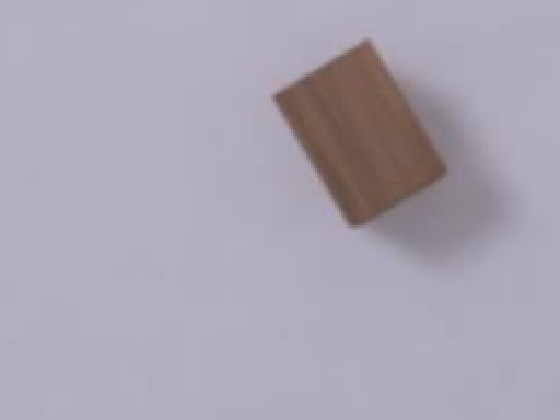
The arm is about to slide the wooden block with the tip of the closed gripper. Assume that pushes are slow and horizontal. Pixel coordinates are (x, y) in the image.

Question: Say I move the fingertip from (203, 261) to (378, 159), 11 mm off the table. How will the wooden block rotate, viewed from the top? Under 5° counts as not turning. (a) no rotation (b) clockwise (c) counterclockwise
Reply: c

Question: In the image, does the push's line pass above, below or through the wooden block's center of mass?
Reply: Below it

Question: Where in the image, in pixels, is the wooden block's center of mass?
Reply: (364, 138)
